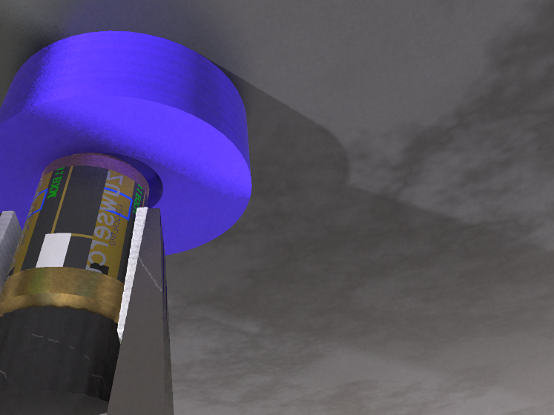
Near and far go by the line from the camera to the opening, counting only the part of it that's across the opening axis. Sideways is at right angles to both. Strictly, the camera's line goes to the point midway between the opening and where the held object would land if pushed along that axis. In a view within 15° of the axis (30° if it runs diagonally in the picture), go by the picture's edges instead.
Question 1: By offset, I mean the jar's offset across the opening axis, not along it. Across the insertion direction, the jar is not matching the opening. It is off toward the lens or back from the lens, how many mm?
Toward the lens, 3.8 mm.
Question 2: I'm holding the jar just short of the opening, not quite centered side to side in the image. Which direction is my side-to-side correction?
Rightward.
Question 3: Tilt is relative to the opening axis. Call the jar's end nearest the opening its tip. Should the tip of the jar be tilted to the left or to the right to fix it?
The tip should be tilted to the left.
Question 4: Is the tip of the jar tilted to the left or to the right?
The tip is tilted to the right.
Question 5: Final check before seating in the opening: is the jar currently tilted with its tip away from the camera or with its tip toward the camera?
It is tilted with its tip 4° toward the camera.
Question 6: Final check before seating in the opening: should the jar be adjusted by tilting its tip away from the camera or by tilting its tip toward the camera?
It should be adjusted by tilting its tip 4° away from the camera.
